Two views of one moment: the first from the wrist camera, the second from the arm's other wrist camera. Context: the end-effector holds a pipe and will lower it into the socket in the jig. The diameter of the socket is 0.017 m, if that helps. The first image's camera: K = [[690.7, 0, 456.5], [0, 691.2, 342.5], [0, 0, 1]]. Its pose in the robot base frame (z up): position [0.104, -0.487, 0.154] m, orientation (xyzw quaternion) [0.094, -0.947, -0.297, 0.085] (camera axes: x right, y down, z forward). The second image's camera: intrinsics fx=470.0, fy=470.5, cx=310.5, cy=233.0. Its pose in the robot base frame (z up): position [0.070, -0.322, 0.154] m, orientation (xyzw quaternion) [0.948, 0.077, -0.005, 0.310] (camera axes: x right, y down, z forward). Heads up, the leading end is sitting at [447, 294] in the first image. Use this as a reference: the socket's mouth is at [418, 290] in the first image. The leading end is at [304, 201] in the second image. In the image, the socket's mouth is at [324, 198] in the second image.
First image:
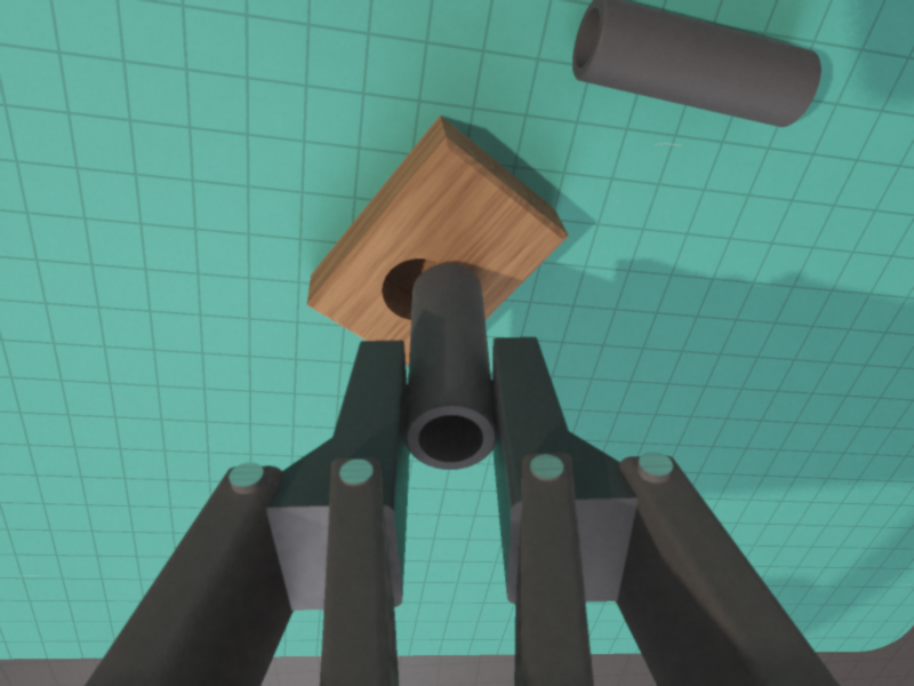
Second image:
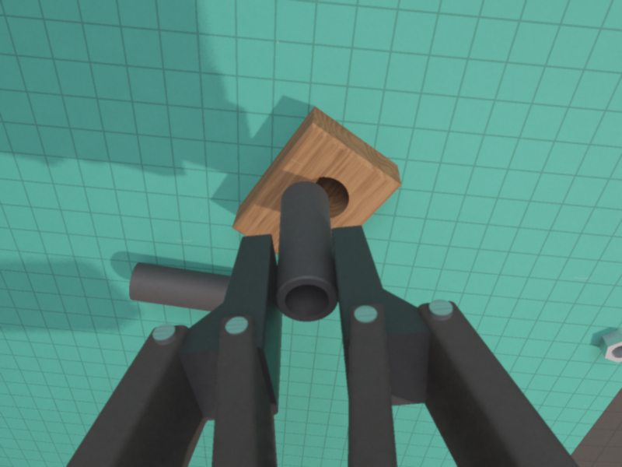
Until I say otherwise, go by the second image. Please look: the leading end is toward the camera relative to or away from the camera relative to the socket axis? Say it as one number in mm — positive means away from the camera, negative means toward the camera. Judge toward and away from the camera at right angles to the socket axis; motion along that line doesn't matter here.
0.9

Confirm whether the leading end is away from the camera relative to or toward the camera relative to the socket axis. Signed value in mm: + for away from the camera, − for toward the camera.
0.9

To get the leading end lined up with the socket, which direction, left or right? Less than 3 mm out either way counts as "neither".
Right

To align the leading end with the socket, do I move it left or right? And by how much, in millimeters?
6.7 mm right

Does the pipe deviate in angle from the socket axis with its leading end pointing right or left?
Left

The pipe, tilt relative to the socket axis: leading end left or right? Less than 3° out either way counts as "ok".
Left

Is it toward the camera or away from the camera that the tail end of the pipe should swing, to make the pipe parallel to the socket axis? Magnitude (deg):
1° away
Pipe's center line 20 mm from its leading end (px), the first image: [448, 344]
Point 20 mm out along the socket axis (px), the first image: [423, 339]
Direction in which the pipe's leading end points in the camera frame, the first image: [-0.02, -0.58, 0.81]
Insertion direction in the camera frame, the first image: [-0.10, -0.58, 0.81]
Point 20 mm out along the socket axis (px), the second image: [322, 232]
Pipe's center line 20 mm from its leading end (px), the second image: [305, 236]
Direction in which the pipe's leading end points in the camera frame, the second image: [-0.02, -0.58, 0.81]
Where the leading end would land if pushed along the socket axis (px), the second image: [305, 198]
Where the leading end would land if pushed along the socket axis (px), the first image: [446, 289]
